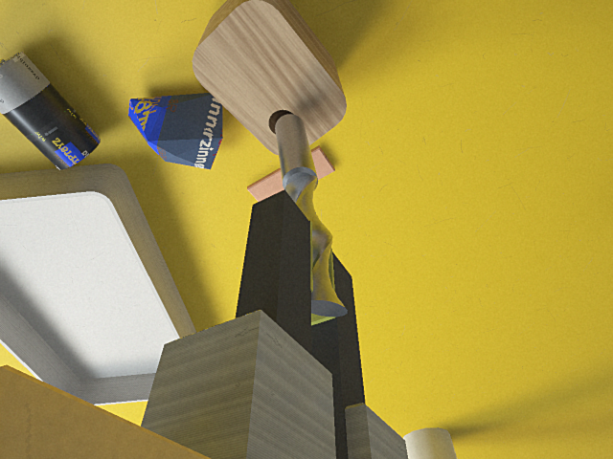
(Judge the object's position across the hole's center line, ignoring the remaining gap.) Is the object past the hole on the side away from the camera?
No
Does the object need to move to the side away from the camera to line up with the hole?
Yes
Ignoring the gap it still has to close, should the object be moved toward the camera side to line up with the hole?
No
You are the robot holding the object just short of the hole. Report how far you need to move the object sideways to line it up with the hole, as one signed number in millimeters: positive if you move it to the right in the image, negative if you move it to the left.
-3 mm
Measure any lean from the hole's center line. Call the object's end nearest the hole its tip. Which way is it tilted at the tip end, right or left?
left
